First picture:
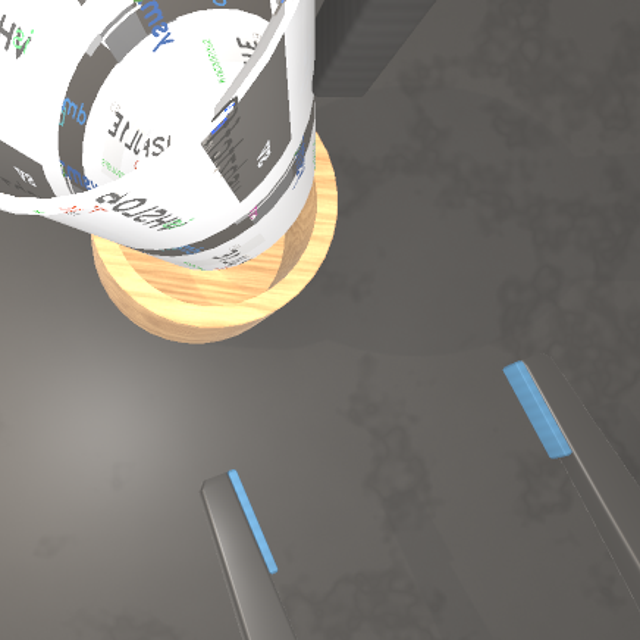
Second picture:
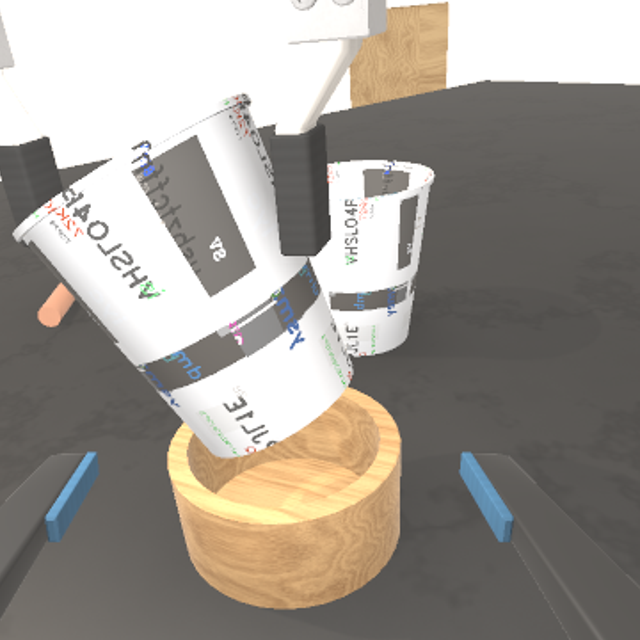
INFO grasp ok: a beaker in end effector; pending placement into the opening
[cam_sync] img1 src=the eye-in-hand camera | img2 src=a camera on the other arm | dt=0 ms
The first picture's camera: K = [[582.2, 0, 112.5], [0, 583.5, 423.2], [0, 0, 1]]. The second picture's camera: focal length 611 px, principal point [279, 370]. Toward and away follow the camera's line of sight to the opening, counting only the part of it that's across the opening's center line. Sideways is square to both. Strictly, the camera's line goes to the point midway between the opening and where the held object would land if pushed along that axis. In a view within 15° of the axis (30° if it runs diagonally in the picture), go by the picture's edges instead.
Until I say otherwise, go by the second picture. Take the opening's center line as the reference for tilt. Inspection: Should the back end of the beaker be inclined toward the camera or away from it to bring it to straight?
The back end should be inclined 12° toward the camera.
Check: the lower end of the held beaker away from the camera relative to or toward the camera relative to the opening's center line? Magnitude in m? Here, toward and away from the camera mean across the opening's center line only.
away, 0.0026 m
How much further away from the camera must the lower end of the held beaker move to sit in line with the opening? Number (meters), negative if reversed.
-0.0026
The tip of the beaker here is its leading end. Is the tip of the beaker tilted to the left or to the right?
The tip is tilted to the right.
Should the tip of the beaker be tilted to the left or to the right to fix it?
The tip should be tilted to the left.
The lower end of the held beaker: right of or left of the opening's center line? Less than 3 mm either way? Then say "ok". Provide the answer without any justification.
ok
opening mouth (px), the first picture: [213, 201]
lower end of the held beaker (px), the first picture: [217, 176]
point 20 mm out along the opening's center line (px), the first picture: [226, 171]
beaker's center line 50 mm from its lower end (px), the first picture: [144, 74]
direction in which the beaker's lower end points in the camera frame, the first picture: [0.44, 0.01, 0.90]
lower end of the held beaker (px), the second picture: [279, 404]
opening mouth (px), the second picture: [282, 439]
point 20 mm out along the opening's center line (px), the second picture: [276, 385]
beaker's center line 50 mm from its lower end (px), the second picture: [192, 263]
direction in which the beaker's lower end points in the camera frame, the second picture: [0.50, 0.82, 0.29]
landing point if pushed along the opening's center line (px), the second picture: [283, 434]
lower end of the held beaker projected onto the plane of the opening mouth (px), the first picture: [210, 193]
